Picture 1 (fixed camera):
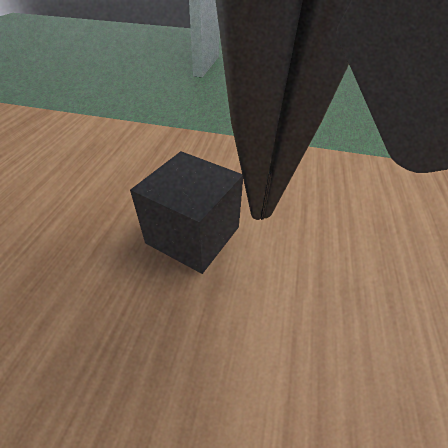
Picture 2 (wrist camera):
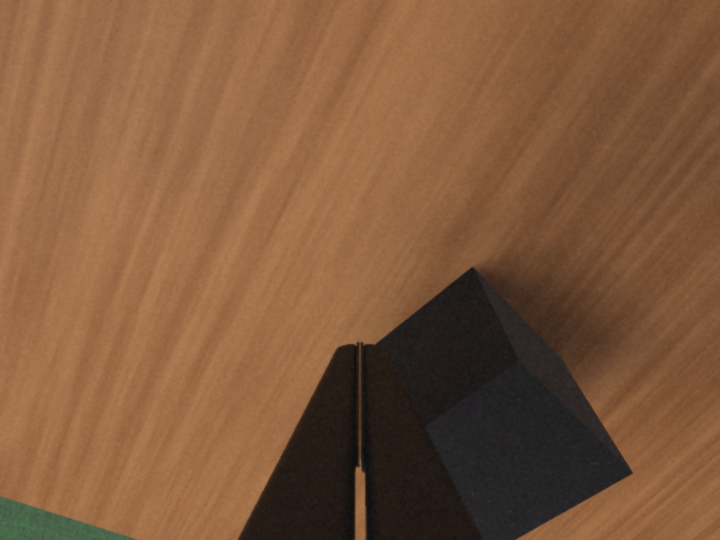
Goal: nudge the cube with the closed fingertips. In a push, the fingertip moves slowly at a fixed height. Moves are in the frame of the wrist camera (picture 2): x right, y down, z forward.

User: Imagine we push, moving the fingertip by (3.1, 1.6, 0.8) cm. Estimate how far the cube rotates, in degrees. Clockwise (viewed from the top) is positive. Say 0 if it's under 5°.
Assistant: 13

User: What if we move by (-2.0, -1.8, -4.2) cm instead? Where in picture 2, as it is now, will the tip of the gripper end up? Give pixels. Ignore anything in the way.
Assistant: (244, 290)

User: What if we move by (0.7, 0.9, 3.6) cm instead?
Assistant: (381, 359)

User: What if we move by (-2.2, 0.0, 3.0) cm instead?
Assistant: (291, 335)
